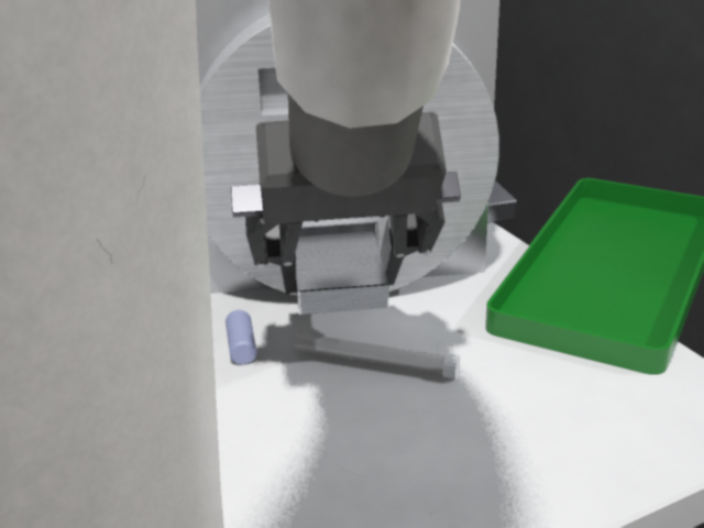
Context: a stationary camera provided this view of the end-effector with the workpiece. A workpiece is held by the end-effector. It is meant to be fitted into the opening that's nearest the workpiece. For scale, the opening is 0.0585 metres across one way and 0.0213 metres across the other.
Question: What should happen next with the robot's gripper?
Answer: It's lined up and straight, so push it straight in.
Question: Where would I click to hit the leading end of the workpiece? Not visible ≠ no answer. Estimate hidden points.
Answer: x=332, y=244
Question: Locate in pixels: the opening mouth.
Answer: x=332, y=241
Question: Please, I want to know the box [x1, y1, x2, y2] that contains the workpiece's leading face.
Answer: [293, 231, 371, 257]
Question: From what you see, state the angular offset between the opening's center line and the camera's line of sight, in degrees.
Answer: 27 deg
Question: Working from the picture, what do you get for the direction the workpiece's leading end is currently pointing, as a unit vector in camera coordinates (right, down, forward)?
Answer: [-0.11, -0.47, 0.87]
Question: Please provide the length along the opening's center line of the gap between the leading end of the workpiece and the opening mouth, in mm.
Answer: 2.7 mm
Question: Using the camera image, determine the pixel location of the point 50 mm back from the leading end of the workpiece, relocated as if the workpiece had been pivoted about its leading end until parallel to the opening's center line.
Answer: x=340, y=281
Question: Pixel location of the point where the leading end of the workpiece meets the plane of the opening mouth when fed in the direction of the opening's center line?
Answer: x=332, y=242
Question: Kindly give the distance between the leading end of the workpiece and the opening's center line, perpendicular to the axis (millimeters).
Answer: 0.8 mm
